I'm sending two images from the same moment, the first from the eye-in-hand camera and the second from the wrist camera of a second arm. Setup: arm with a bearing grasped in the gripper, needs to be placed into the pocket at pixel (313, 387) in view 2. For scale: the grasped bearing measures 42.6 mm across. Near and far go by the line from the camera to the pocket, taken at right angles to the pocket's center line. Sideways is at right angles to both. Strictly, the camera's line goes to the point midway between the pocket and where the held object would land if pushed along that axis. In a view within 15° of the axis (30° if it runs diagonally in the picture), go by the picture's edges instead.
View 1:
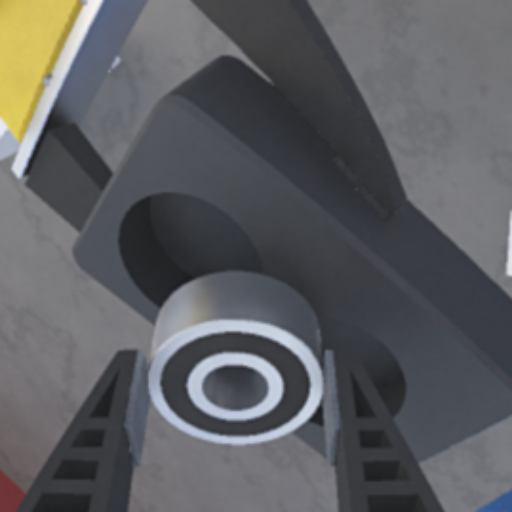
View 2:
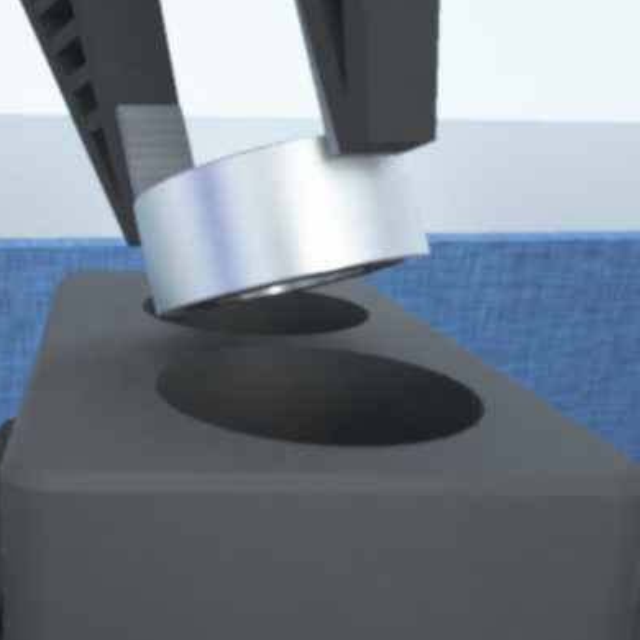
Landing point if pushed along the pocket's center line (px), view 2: (286, 345)
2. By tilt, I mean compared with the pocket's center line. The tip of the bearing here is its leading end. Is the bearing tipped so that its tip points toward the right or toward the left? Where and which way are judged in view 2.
Its tip points toward the right.
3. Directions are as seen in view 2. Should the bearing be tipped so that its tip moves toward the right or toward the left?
Its tip should move toward the left.
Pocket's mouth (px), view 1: (188, 263)
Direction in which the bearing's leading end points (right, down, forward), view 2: [0.21, 0.98, -0.07]
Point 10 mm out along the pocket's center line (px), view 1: (171, 285)
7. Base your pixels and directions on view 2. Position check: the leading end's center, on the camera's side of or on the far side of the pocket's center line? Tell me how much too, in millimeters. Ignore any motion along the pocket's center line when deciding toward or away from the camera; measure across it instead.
Far side, 21.4 mm
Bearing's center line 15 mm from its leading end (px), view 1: (235, 379)
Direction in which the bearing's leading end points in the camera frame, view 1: [0.00, -0.73, 0.69]
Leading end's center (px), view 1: (237, 338)
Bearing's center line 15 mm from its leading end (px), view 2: (268, 194)
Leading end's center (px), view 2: (289, 286)
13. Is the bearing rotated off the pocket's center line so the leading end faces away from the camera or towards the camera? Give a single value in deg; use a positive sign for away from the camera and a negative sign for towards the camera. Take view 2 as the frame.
-14
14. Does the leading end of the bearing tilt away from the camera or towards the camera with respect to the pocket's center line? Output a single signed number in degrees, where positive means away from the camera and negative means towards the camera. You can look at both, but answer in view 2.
-14
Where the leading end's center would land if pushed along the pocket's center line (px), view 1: (251, 315)
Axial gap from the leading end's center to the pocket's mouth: 9.6 mm
